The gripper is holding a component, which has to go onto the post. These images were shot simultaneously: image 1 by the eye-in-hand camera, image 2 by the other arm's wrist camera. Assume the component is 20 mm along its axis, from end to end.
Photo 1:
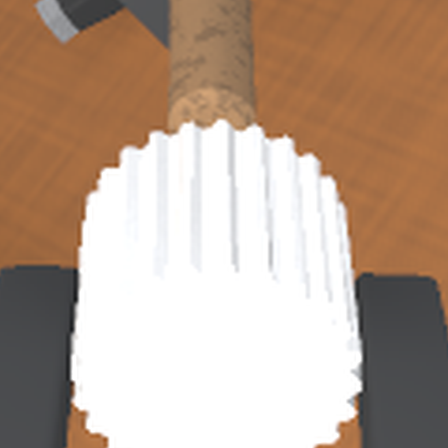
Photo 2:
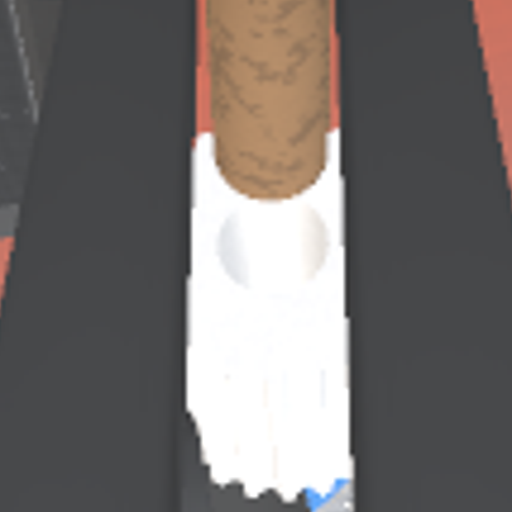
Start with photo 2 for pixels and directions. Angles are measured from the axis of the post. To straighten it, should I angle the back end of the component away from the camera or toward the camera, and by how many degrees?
Away from the camera, 4 degrees
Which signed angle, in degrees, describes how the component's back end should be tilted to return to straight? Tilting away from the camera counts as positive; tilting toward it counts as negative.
+4°
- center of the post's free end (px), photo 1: (212, 130)
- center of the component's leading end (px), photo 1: (214, 229)
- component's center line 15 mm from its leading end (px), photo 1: (216, 339)
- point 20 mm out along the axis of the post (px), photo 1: (214, 273)
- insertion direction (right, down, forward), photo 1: [0.01, -0.62, 0.78]
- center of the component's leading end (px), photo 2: (273, 243)
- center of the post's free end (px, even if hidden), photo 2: (271, 156)
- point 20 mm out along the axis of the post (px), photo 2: (272, 276)
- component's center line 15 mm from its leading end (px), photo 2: (284, 335)
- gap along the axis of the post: 14 mm
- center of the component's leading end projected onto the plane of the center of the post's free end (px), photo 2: (271, 155)
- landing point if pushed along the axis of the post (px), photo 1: (213, 130)
